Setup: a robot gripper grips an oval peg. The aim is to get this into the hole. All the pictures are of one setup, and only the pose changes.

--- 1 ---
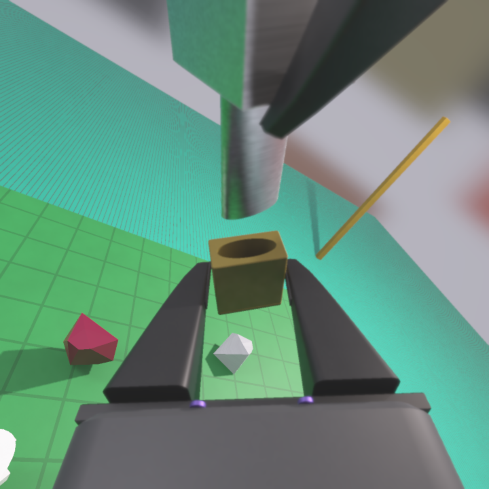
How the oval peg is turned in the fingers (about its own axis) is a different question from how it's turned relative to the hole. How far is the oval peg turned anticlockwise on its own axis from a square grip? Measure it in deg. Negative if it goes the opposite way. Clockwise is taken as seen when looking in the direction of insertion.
23
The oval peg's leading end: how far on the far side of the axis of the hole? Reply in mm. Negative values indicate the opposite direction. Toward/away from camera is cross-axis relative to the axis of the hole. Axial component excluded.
1.6
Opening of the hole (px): (247, 248)

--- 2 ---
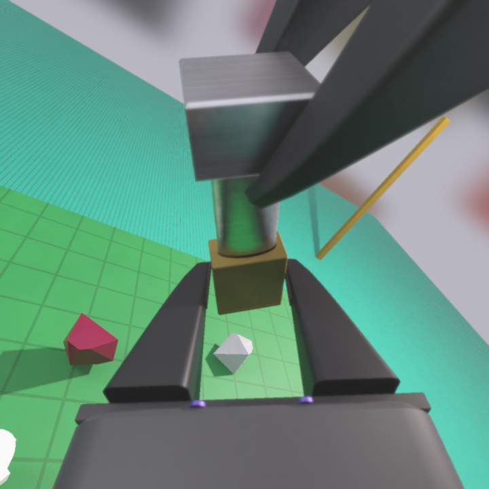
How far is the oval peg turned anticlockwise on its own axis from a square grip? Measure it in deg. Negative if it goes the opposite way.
0
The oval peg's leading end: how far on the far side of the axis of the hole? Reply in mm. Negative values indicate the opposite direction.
0.0
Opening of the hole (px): (247, 248)

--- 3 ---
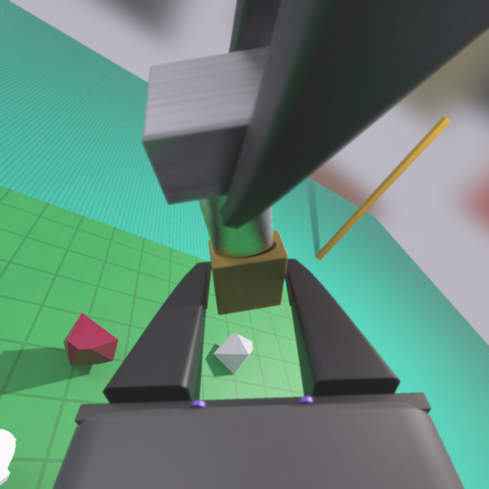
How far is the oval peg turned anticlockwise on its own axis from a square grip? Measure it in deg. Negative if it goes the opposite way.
1
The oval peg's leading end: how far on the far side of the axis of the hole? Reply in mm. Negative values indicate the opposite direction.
-1.8
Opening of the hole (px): (247, 248)

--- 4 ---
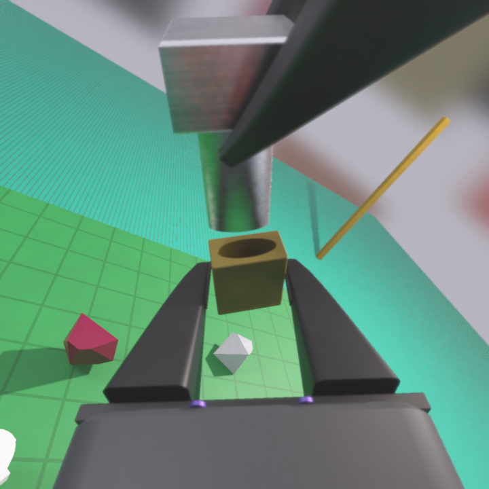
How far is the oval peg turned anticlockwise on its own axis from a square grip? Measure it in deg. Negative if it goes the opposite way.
6
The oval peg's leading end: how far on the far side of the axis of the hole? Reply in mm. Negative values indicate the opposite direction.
4.4
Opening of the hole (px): (247, 248)

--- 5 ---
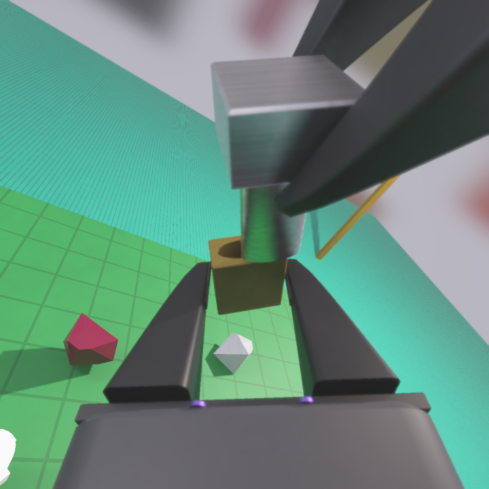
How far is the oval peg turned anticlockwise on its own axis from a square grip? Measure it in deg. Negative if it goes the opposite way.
5
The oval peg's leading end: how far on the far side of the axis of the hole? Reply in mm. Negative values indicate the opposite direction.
-3.6
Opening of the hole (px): (247, 248)

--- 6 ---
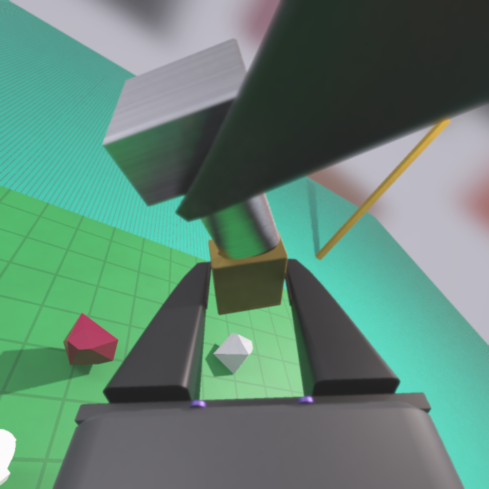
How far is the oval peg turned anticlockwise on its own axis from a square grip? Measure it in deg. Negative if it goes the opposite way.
18
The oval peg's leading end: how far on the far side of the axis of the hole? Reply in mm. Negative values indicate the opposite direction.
-4.1
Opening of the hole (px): (247, 248)

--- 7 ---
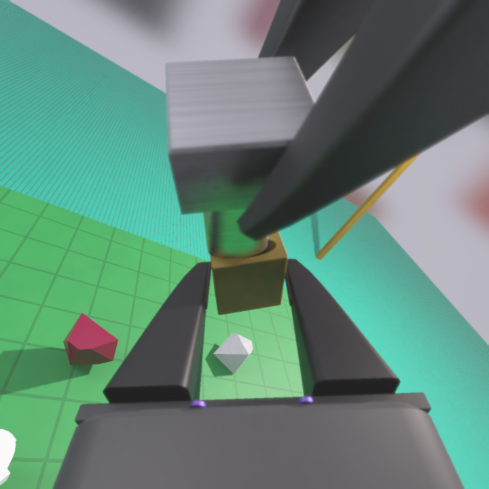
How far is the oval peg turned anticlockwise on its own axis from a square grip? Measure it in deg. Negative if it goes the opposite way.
0
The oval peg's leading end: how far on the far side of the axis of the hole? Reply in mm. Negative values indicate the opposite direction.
-2.0
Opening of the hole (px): (247, 248)
